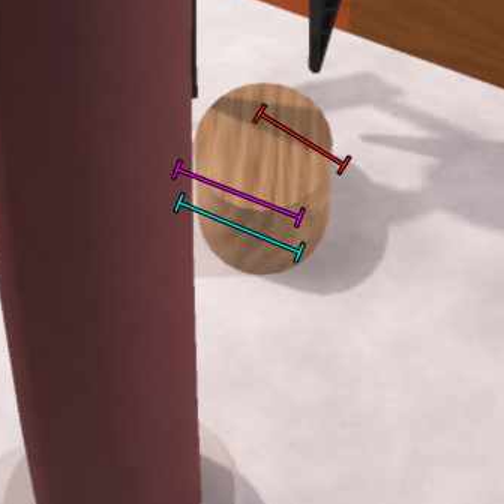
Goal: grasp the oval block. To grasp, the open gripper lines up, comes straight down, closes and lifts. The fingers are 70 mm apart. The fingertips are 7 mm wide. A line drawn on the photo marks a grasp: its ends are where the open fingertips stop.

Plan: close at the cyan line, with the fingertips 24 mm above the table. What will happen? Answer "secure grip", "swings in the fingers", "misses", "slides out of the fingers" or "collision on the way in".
slides out of the fingers
